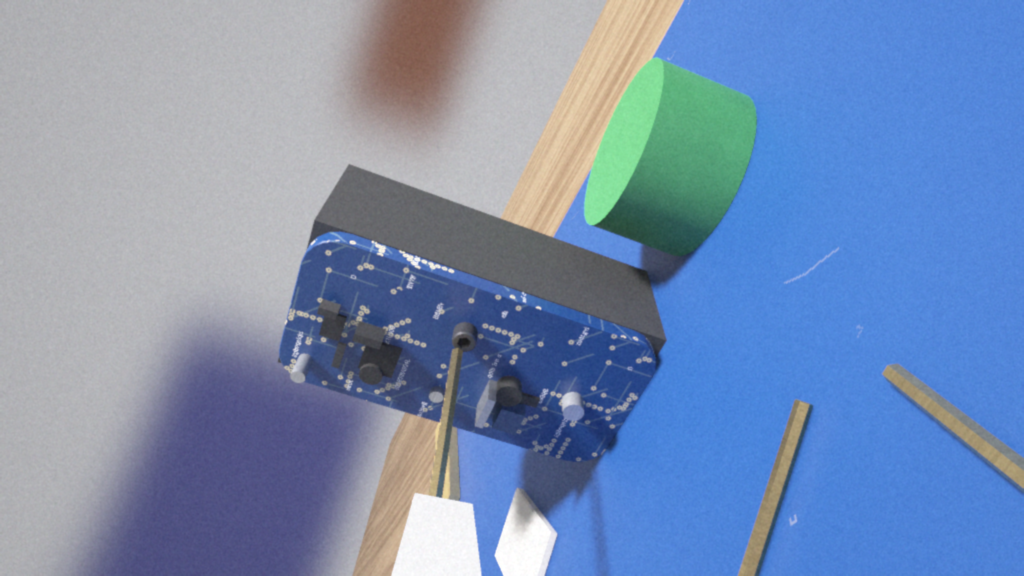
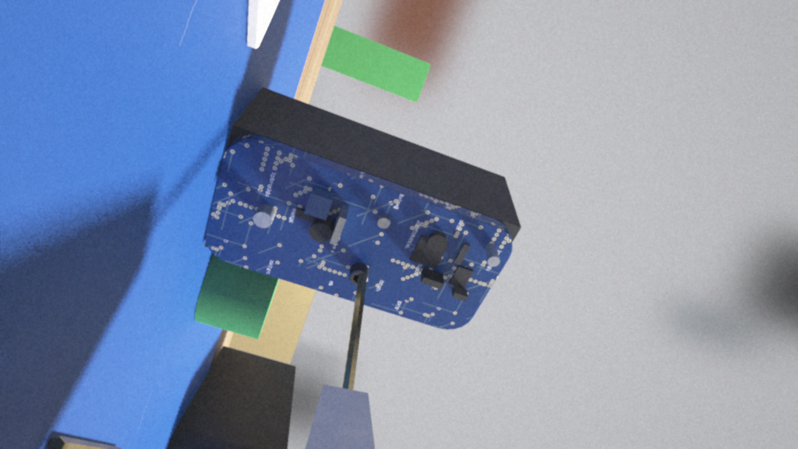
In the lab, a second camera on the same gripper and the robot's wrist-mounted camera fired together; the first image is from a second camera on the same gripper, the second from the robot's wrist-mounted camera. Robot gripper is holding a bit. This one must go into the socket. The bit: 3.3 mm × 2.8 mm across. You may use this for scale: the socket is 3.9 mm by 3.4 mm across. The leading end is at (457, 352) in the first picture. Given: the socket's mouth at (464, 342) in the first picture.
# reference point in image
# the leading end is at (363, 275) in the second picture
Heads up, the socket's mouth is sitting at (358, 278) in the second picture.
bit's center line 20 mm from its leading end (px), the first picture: (449, 402)
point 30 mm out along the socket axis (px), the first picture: (453, 420)
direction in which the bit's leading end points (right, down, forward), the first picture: [0.02, -0.52, 0.85]
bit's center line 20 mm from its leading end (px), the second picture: (357, 314)
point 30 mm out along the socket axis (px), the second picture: (349, 339)
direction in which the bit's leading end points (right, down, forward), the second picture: [0.02, -0.52, 0.85]
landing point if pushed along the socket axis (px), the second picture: (363, 273)
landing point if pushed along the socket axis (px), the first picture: (457, 349)

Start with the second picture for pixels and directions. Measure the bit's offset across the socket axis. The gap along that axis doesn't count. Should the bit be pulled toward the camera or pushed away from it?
pushed

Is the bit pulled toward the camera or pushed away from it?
pulled

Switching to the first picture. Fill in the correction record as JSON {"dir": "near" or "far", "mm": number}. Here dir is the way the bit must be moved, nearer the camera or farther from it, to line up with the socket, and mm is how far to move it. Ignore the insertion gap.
{"dir": "near", "mm": 2.5}

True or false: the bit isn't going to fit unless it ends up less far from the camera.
True
